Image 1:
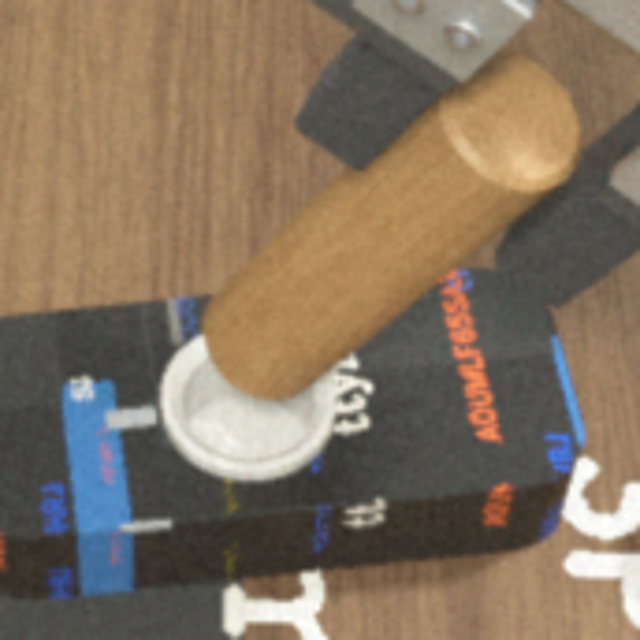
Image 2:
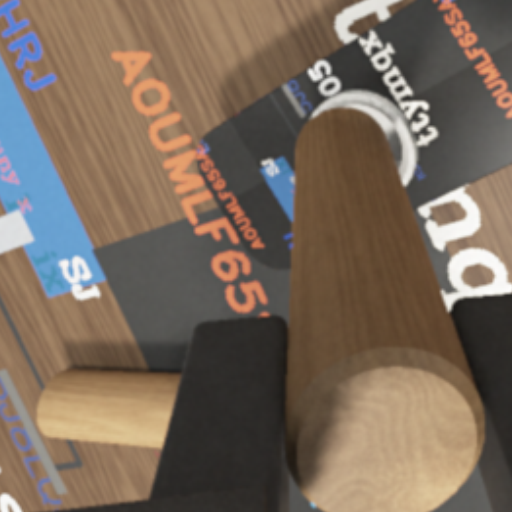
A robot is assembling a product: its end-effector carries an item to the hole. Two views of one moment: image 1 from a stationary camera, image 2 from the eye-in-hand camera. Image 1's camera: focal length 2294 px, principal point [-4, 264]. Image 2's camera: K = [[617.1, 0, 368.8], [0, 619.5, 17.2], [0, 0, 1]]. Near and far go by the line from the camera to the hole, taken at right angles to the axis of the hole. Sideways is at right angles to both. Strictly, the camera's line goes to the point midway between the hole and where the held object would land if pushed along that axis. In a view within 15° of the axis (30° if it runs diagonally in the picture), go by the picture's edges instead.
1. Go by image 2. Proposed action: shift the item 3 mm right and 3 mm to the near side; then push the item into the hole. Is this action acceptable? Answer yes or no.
No. That move goes the wrong way. Tilt the item's rear end 18° left and 17° to the far side, pivoting on its leading end. Move the item 3 mm right and 3 mm to the far side. Then push it straight in.
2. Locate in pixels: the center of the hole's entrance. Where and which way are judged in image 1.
[248, 395]
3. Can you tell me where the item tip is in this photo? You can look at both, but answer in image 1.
[259, 342]
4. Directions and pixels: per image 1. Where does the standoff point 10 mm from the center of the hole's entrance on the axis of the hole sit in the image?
[250, 361]
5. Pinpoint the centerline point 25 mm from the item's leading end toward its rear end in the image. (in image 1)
[328, 281]
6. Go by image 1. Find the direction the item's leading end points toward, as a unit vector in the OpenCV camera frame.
[-0.32, 0.40, 0.86]
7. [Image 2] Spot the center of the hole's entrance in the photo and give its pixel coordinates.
[357, 150]
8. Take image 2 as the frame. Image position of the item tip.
[342, 149]
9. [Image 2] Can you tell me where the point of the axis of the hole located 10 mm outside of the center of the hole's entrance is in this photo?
[342, 167]
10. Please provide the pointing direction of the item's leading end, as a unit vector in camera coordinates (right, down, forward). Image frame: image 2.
[-0.10, -0.17, 0.98]
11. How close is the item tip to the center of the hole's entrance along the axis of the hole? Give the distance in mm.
10 mm
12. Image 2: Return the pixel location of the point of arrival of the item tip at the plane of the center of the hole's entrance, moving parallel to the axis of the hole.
[356, 134]
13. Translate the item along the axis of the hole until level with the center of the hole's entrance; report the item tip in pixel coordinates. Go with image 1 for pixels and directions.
[258, 375]
